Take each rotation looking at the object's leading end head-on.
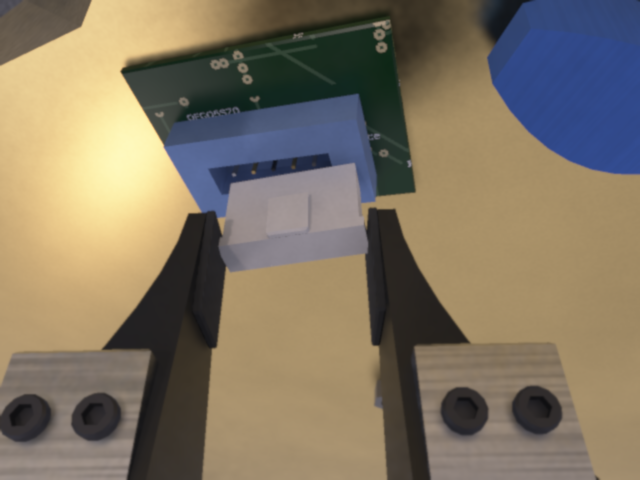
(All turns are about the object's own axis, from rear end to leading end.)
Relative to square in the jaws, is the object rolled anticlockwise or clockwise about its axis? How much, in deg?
clockwise, 10.6°
